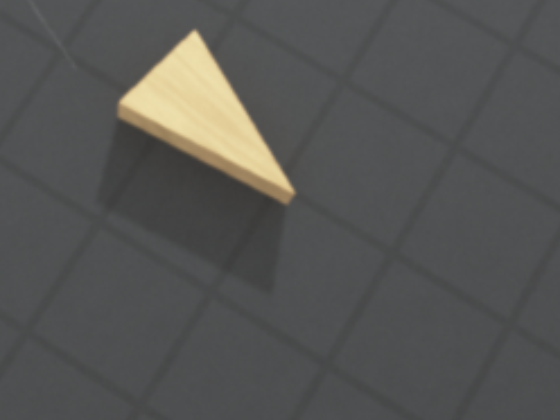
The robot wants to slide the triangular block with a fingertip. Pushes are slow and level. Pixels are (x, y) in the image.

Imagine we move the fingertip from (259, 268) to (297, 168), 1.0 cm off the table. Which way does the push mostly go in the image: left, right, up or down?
up

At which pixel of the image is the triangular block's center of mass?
(200, 114)

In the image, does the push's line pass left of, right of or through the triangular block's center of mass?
Right of it

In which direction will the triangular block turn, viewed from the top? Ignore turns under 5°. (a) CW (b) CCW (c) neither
b
